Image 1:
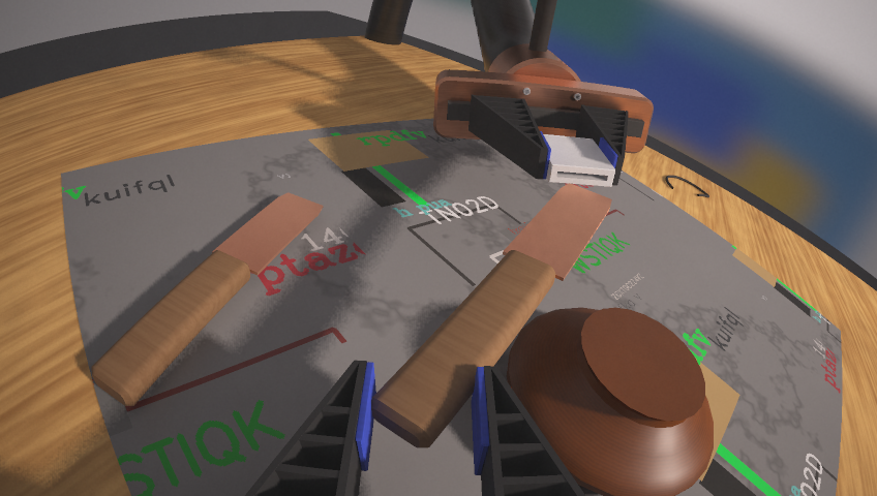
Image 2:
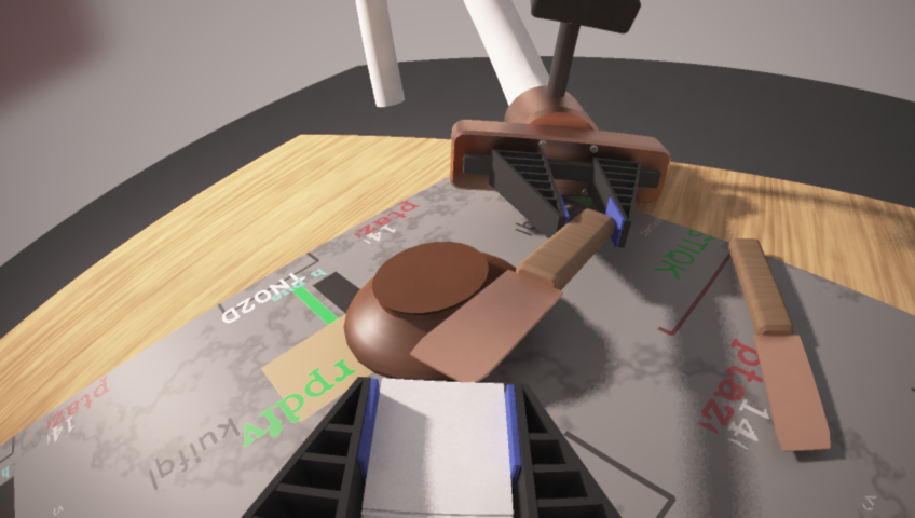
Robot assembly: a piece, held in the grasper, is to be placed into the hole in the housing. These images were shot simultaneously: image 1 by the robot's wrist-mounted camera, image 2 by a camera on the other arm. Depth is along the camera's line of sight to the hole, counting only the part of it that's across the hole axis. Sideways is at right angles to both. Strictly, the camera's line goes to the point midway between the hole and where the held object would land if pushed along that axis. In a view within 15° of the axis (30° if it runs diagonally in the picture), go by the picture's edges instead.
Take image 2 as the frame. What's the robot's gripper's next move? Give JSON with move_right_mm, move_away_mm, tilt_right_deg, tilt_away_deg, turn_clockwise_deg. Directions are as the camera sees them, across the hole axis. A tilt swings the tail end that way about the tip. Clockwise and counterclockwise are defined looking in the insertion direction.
{"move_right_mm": 1.3, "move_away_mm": -2.8, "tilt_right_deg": -34, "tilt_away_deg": -5, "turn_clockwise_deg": 0}
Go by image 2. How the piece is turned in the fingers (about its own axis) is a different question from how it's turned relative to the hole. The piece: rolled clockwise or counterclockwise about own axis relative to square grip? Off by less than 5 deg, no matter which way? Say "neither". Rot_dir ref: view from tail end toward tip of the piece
neither
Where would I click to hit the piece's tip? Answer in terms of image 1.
[590, 191]
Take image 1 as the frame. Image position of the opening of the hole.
[582, 176]
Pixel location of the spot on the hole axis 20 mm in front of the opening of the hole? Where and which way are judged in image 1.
[594, 195]
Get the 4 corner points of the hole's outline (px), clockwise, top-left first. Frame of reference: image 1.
[557, 171], [608, 175], [606, 181], [556, 176]
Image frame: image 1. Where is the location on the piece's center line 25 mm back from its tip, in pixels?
[571, 215]
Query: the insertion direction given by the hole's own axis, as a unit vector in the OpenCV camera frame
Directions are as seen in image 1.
[0.00, -0.58, 0.82]
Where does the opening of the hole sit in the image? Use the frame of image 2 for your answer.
[442, 391]
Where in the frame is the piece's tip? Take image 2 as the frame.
[438, 370]
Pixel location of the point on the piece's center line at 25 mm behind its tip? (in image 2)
[482, 330]
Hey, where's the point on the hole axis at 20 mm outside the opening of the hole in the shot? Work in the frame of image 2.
[444, 342]
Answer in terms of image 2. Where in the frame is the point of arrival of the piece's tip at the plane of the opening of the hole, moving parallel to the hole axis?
[437, 397]
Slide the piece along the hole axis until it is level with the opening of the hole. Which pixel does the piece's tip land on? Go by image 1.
[584, 181]
